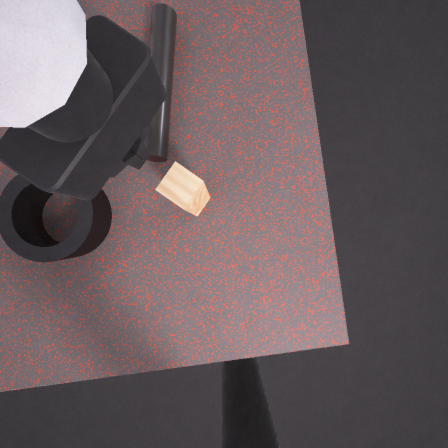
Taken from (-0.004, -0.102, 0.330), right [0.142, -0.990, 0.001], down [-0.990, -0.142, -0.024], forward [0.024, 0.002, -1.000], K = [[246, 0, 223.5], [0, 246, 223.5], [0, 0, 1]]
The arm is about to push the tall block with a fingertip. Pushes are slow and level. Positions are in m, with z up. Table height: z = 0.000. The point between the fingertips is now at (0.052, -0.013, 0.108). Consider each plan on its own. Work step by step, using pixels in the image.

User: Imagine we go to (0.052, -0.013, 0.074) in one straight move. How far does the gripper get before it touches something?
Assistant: Path of the gripper's tip: (135, 154) to (147, 164)
Height above the table: 0.108 m to 0.074 m
Nothing is in the way.
Answer: All the way

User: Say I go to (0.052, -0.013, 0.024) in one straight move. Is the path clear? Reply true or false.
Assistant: Path of the gripper's tip: (135, 154) to (159, 175)
Height above the table: 0.108 m to 0.024 m
Nothing is in the way.
Answer: true
